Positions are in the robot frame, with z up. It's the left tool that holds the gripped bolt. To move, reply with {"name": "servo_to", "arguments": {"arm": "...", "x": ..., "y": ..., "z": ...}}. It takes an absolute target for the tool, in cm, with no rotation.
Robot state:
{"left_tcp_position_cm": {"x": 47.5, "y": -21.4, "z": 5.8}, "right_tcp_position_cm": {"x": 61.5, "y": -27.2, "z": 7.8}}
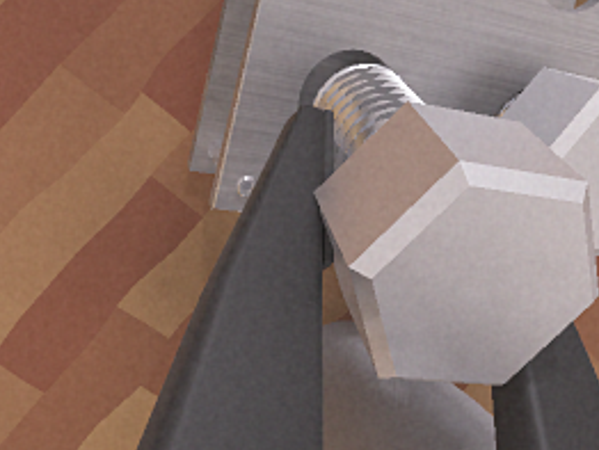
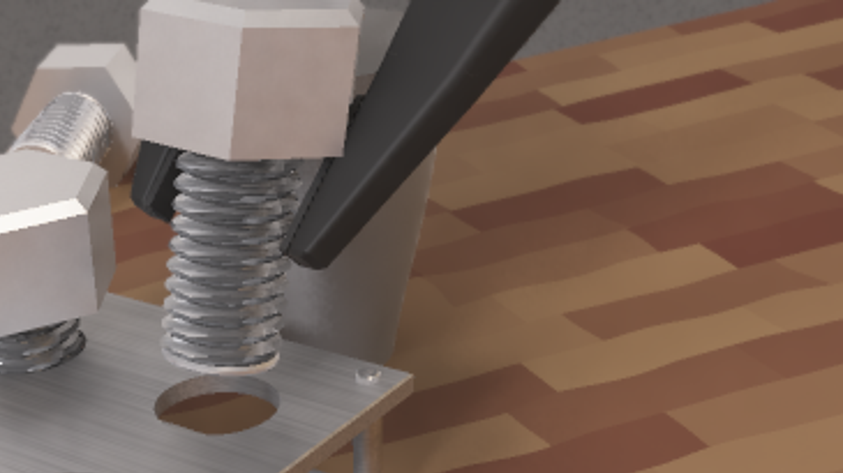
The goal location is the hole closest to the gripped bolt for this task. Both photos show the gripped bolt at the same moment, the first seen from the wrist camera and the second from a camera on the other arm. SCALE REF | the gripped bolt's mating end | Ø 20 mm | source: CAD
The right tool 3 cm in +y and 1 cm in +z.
{"name": "servo_to", "arguments": {"arm": "right", "x": 61.5, "y": -24.2, "z": 8.8}}
